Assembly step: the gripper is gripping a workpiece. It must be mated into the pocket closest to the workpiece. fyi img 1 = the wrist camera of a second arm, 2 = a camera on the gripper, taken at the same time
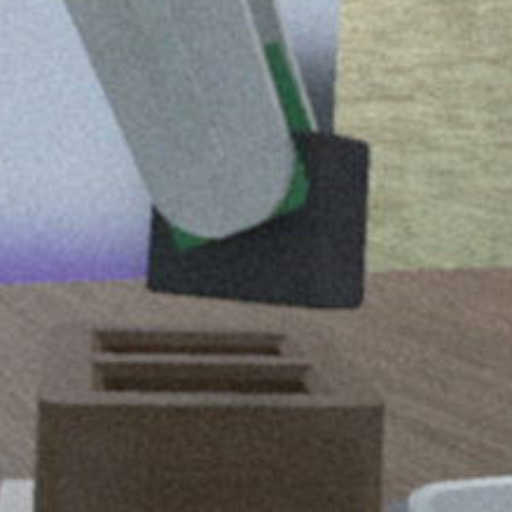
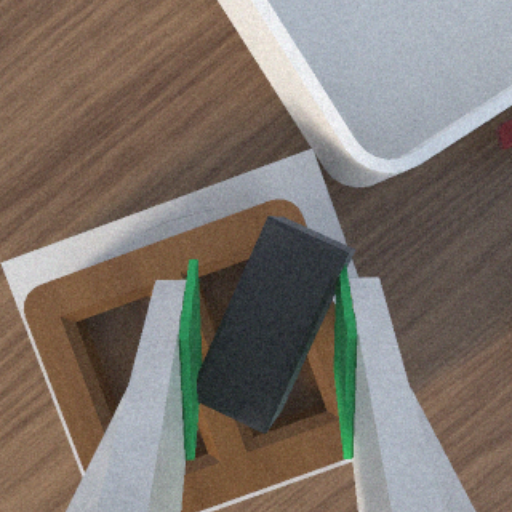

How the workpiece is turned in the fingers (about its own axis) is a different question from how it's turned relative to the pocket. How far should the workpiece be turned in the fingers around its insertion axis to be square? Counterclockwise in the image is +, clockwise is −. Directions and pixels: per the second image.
25°
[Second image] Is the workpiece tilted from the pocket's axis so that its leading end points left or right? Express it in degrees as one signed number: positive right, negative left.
8
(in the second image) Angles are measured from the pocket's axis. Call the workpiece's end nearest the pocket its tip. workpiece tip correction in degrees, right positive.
-8
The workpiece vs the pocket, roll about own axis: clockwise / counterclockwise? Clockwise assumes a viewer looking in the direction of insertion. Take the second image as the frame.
clockwise
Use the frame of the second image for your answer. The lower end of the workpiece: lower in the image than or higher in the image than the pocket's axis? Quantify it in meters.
higher, 0.007 m
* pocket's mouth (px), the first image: [208, 377]
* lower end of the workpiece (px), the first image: [251, 301]
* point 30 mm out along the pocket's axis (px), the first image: [216, 179]
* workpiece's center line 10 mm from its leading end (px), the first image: [255, 232]
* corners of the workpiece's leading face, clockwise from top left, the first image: [151, 293], [200, 293], [356, 309], [311, 309]
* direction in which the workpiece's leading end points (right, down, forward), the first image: [-0.07, 0.99, -0.16]
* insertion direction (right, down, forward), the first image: [-0.04, 1.00, -0.03]
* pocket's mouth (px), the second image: [261, 346]
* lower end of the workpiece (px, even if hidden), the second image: [283, 313]
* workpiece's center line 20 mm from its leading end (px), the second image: [269, 323]
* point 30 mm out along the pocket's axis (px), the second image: [261, 365]
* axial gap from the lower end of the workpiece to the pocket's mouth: 0.013 m
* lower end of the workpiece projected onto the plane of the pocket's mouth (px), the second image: [282, 308]
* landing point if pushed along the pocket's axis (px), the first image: [247, 388]
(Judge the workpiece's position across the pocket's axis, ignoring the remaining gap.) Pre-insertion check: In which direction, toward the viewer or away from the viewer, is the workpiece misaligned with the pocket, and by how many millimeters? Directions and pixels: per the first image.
Toward the viewer, 5 mm
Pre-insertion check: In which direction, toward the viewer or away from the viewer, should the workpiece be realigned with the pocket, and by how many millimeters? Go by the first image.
Away from the viewer, 5 mm
